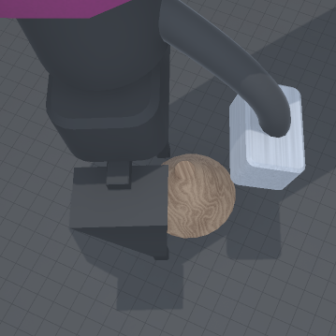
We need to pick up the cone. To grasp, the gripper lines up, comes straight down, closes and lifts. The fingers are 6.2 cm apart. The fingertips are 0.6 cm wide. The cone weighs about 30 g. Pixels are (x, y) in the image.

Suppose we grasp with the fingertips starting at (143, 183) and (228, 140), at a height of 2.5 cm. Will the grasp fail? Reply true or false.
true
